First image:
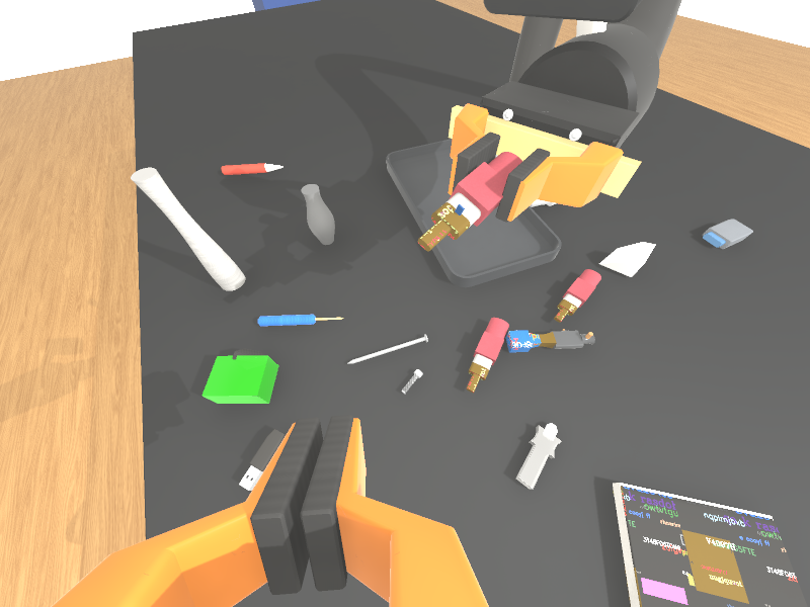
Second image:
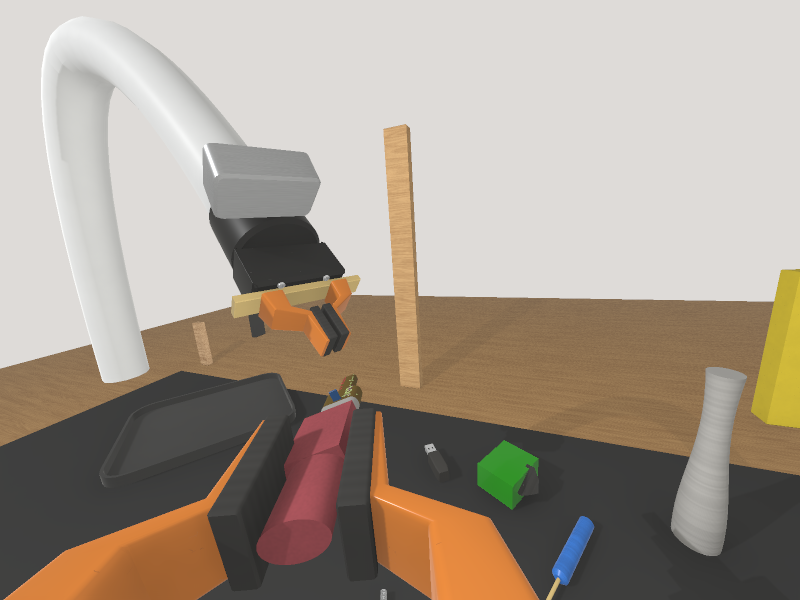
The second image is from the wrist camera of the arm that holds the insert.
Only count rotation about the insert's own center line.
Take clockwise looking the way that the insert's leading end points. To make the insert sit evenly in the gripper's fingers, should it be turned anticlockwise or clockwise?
Clockwise
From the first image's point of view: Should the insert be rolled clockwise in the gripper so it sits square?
No
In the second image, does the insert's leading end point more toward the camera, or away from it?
Away
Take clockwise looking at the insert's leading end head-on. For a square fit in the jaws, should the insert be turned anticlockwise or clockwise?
Anticlockwise
